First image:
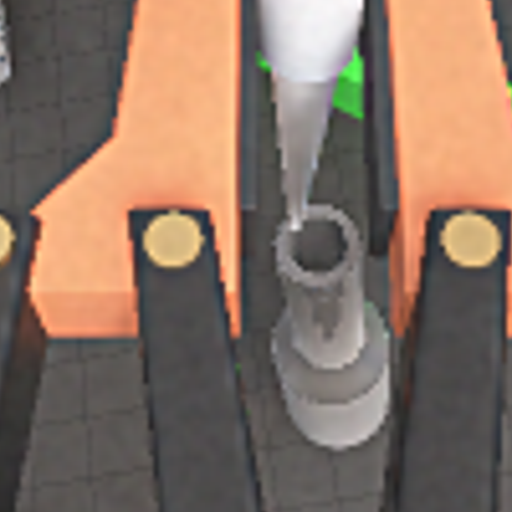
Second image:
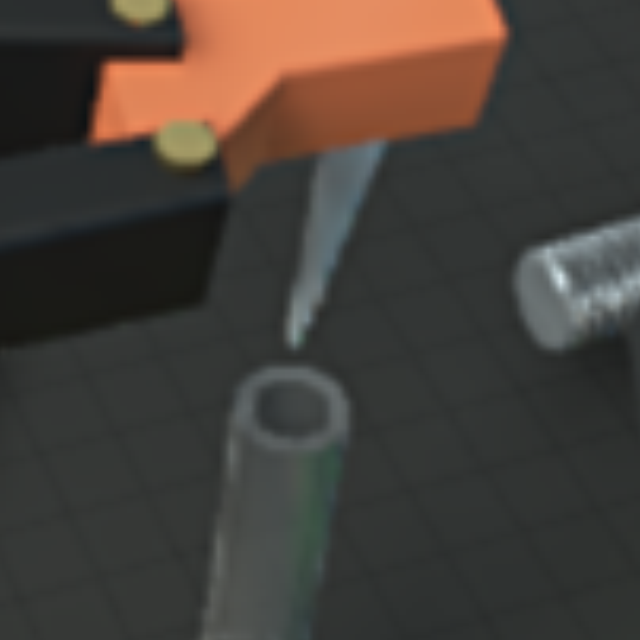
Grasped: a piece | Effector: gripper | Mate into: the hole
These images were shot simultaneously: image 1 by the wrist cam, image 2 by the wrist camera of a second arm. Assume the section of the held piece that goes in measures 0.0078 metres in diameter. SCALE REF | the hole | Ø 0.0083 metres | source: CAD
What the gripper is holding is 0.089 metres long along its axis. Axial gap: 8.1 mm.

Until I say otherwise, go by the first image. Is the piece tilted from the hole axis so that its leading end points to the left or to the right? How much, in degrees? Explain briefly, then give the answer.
Leading end at [295, 225]
50 mm back along its center line: [308, 27]
If it were straight, that would be at [265, 54]
The difference has a component of 46.7 px to the right
At about 10.11 px/mm, that's 46.7 / 10.11 = 4.6 mm
Its top leans asin(4.6 / 50) = 5° that way, so its leading end points to the left
Final answer: 5 degrees left
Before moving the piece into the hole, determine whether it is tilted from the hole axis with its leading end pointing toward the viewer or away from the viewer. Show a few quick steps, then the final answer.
If it were straight, the piece would be seen about 20° from end-on
It's seen about 23° from end-on
Its top leans 23 - 20 = 3° away from the viewer, so its leading end points toward the viewer
Final answer: Toward
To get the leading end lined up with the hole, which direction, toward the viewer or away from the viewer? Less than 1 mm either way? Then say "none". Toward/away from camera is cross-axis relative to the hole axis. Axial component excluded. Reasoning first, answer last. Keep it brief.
The first image: leading end at [295, 225], hole at [317, 245]
The second image: leading end at [293, 338], hole at [291, 408]
Let g be the gap along the axis, d the offset away from the first image's camera, and s the offset to the right in the first image
s ≈ -2.6 mm
In the first image it looks 3.0 mm out along the axis: 0.32 g + 0.95 d + 0.02 s = 3.0
In the second image it looks 7.2 mm out along the axis: 0.66 g + 0.37 d - 0.65 s = 7.2
Solving: g = 8.1 mm, d = 0.5 mm
Final answer: none
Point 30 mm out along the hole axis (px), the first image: [306, 163]
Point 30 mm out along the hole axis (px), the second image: [323, 204]
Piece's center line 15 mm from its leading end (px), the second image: [322, 244]
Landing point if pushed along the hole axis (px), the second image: [285, 389]
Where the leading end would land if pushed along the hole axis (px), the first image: [298, 244]
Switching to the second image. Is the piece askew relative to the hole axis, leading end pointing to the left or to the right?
Left
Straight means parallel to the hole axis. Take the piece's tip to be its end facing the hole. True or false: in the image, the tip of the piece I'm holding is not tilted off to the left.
False
